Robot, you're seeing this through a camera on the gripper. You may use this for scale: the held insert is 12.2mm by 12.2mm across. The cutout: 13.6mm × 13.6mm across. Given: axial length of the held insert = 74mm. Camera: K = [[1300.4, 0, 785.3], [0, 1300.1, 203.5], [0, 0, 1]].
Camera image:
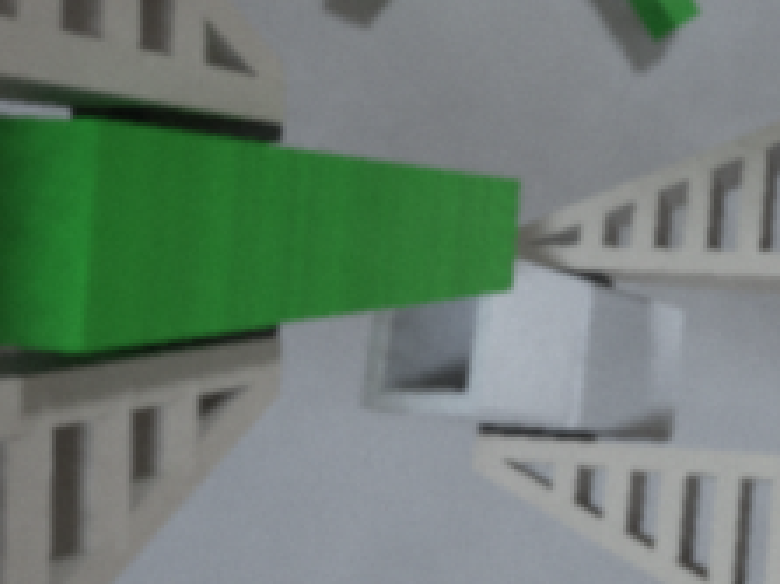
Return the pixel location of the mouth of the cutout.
[428, 331]

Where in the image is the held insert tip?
[462, 232]

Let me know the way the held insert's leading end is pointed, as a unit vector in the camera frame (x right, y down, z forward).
[0.10, 0.02, 0.99]

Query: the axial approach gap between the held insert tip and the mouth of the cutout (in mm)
8.9 mm

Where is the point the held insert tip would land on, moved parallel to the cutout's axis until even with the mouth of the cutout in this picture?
[516, 248]

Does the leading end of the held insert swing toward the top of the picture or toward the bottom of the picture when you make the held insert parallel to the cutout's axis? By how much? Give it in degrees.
down, 7°

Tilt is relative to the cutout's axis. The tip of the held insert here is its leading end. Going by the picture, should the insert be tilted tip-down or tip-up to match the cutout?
tip-down

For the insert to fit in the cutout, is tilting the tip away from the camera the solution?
No

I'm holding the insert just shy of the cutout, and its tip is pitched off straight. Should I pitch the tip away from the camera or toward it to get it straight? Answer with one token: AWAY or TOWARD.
TOWARD

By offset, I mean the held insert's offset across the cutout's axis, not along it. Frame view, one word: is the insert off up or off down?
up

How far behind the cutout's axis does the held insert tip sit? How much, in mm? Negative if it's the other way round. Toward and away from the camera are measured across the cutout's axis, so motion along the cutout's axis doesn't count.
-9.8

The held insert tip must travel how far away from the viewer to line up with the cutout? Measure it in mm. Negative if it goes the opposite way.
9.8
